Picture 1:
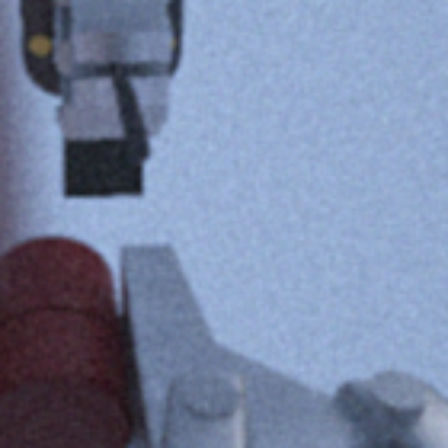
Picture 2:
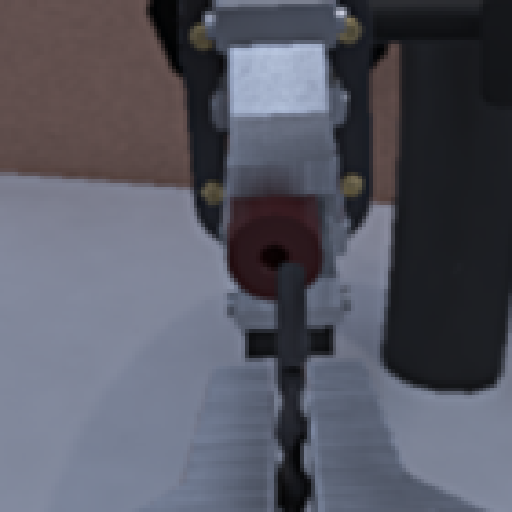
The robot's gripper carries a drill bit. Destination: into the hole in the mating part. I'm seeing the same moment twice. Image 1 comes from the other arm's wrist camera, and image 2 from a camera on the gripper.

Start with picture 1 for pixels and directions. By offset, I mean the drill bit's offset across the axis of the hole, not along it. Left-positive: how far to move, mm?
13.5 mm

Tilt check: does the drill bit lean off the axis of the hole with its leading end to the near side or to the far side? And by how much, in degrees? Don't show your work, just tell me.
Near side, 1°

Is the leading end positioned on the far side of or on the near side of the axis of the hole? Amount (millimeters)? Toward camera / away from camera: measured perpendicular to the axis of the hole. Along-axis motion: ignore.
Near side, 0.8 mm

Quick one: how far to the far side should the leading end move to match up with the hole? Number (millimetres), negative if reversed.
0.8
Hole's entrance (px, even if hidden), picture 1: (51, 289)
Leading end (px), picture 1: (140, 153)
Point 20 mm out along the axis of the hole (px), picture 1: (49, 203)
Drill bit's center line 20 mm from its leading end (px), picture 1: (126, 99)
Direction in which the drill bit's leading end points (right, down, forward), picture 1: [0.04, 0.45, -0.89]
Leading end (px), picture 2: (291, 273)
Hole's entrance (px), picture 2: (274, 258)
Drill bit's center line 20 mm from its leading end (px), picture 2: (292, 364)
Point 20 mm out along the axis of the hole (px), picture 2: (276, 326)
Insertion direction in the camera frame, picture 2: [-0.03, -0.43, 0.90]
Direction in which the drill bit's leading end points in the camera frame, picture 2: [-0.01, -0.44, 0.90]
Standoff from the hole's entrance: 29.7 mm
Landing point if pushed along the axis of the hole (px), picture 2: (285, 178)
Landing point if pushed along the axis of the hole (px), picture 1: (165, 270)

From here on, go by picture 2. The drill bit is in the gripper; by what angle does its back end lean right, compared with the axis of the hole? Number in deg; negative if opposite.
-1
